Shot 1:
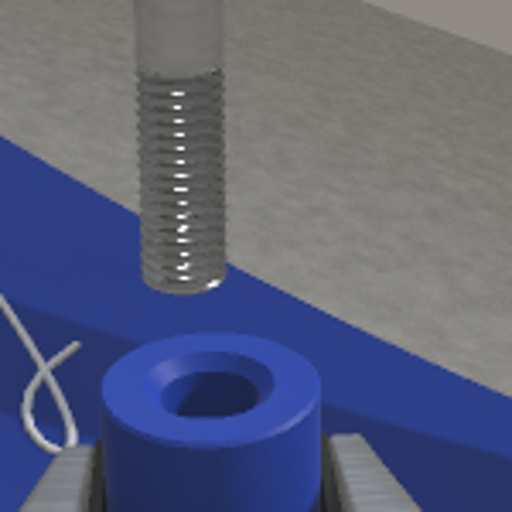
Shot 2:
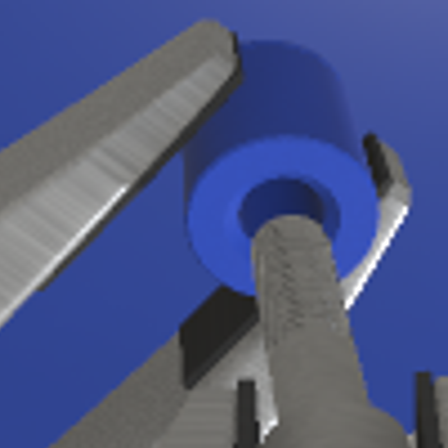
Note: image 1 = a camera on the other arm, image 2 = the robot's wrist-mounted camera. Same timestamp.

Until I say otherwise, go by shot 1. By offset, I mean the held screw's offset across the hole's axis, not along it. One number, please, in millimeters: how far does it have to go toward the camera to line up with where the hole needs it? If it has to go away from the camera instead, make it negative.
+2.2 mm

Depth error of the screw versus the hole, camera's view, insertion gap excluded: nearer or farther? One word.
farther
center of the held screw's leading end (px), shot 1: [184, 276]
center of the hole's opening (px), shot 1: [209, 383]
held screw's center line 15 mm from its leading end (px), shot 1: [181, 129]
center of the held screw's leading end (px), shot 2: [290, 246]
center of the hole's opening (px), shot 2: [282, 221]
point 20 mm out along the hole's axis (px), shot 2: [298, 317]
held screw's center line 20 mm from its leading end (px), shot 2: [311, 354]
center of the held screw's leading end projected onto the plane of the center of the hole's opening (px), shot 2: [282, 198]
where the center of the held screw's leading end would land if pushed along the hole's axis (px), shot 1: [188, 372]

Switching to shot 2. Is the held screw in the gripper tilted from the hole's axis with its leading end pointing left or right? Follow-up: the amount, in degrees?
left, 1°

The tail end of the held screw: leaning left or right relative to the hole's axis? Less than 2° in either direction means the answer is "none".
none
